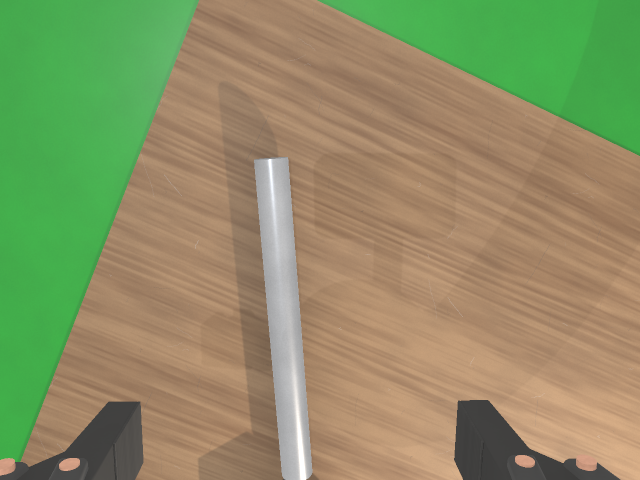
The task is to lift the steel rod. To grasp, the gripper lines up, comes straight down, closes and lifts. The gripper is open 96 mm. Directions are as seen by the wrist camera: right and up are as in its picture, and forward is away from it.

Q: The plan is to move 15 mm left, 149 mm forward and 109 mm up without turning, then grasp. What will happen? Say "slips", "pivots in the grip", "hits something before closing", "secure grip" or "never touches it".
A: pivots in the grip
